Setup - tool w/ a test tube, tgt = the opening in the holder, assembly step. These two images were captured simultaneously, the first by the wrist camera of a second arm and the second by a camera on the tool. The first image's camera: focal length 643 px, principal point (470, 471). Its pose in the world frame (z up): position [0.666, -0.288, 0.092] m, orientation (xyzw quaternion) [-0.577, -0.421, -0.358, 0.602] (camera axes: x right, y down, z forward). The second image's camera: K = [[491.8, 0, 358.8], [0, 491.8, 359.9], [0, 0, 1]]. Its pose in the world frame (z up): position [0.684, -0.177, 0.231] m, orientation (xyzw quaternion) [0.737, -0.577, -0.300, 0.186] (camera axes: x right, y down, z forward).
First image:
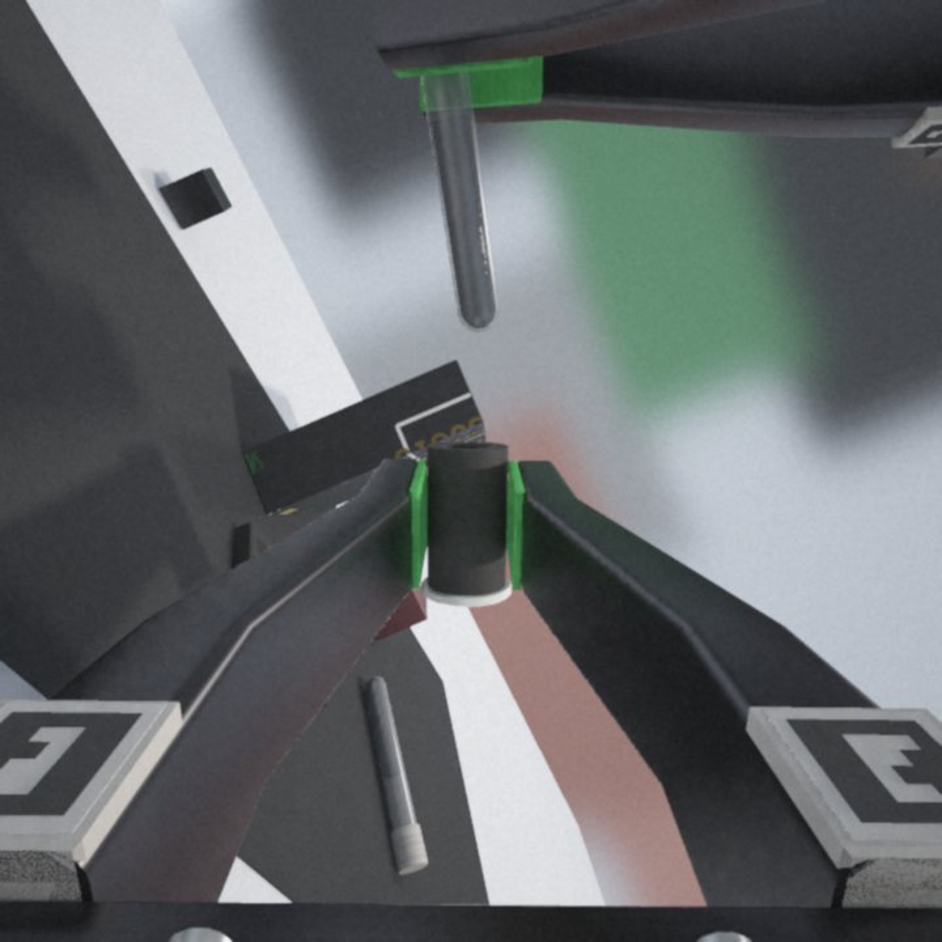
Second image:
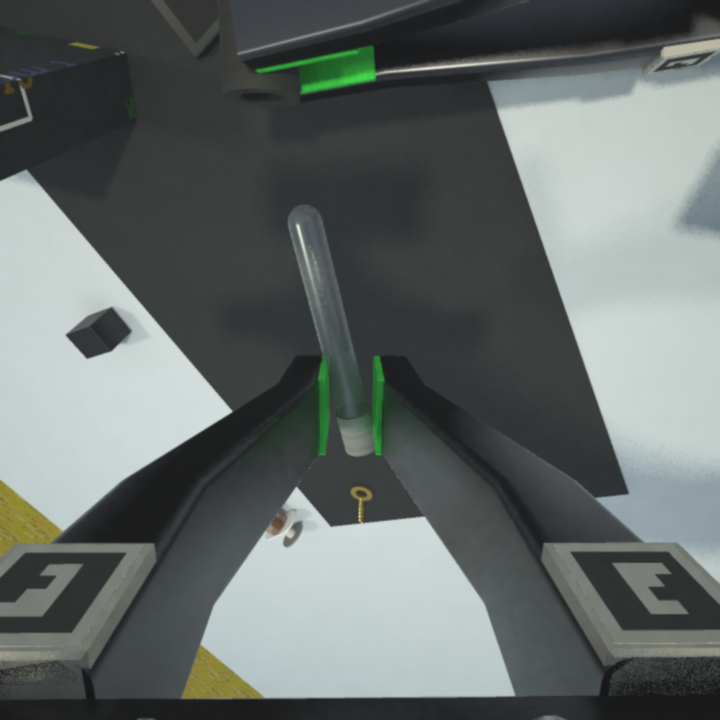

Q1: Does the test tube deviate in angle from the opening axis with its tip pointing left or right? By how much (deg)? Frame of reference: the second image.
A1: 14 degrees left

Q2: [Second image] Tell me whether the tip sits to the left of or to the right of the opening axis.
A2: Right

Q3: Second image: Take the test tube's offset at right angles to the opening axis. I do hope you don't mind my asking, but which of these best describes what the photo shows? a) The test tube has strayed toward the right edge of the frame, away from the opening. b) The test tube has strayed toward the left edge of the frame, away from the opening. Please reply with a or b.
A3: a

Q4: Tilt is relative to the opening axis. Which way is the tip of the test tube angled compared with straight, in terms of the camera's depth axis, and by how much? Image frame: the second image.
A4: Toward the camera, 5°

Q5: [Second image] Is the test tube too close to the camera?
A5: Yes.

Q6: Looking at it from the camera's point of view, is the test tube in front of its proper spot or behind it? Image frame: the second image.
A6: front

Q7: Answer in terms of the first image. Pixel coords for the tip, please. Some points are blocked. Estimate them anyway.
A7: (481, 331)

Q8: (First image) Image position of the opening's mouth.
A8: (467, 445)

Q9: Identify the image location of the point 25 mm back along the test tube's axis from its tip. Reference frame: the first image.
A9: (465, 218)

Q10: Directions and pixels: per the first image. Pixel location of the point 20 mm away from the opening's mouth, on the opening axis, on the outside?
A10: (468, 367)

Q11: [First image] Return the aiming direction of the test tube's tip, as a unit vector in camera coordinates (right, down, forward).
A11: [0.15, 0.93, 0.34]

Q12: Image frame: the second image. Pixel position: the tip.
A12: (300, 205)

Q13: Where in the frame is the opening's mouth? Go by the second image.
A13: (262, 98)

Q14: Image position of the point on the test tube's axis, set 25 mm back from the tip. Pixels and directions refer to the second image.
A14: (322, 290)

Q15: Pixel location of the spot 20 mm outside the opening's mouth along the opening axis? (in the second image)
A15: (265, 175)

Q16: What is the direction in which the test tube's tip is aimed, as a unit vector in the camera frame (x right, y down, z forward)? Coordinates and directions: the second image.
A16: [-0.22, -0.90, -0.37]

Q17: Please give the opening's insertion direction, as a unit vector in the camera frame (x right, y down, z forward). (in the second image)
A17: [0.01, -0.96, -0.26]

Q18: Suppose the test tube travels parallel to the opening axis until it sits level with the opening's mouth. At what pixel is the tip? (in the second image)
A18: (298, 94)

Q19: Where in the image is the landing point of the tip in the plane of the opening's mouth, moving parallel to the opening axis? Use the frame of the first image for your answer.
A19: (479, 451)
